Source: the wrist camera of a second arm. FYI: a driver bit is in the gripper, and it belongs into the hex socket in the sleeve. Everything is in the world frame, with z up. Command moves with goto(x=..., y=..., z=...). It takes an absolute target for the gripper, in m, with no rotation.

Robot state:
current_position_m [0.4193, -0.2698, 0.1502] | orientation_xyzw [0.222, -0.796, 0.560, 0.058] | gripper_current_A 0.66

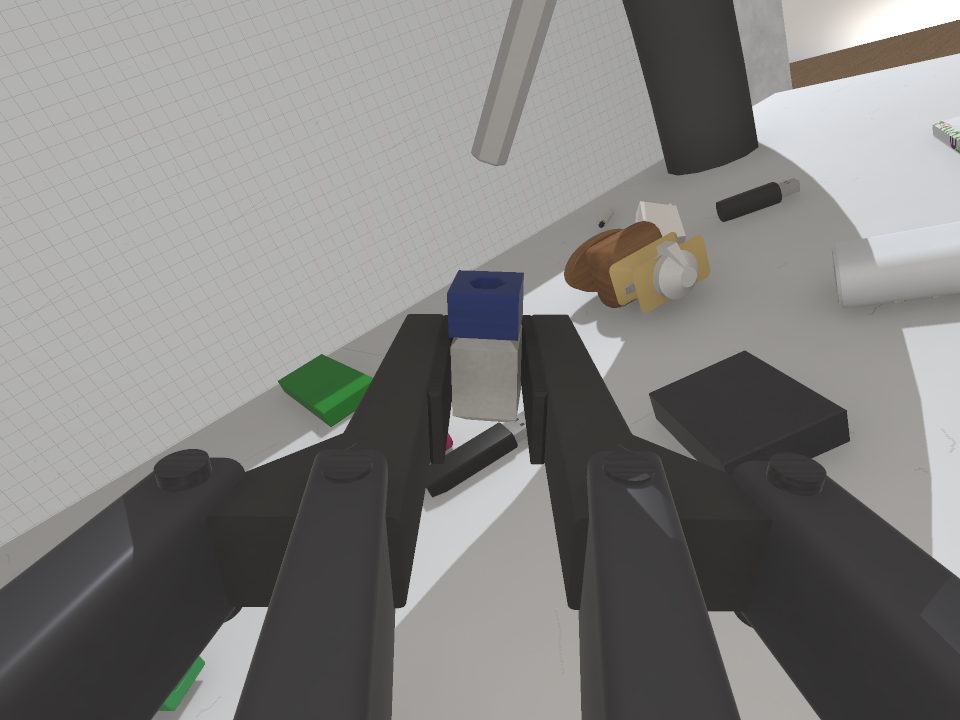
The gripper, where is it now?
[0.4193, -0.2698, 0.1502]
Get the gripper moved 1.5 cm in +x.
goto(x=0.4343, y=-0.2698, z=0.1502)
